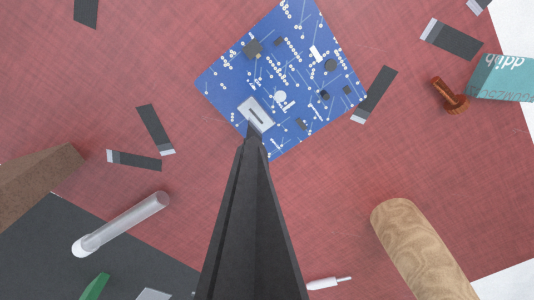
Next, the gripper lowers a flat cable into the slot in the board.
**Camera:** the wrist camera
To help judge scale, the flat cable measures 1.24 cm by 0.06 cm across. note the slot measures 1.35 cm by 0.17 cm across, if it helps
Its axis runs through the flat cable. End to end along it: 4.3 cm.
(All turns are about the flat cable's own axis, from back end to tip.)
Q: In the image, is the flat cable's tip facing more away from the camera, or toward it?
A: away
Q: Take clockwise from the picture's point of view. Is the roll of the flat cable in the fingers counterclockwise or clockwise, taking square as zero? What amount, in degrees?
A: 0°
